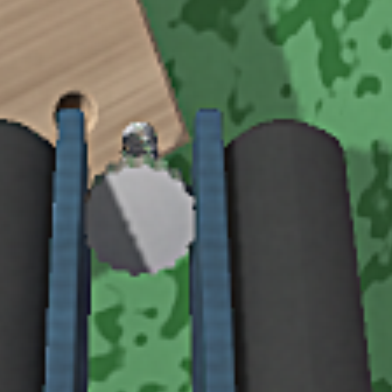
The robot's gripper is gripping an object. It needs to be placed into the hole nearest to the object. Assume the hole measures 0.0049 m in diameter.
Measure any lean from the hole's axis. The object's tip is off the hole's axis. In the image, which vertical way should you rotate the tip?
Down
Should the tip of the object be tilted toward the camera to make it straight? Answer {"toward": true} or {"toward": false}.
{"toward": true}
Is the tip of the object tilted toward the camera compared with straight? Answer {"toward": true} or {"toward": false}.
{"toward": false}
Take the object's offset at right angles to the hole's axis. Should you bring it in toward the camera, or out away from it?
In toward the camera
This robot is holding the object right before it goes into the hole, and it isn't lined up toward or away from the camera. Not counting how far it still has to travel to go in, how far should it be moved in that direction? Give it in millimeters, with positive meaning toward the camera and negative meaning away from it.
+3.8 mm
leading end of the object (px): x=139, y=138
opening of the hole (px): x=76, y=113
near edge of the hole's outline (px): x=58, y=106
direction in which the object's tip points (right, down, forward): [0.00, -0.21, 0.98]
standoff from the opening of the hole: 9.1 mm
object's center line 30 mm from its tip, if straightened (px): x=305, y=206
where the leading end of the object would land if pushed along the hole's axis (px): x=102, y=123
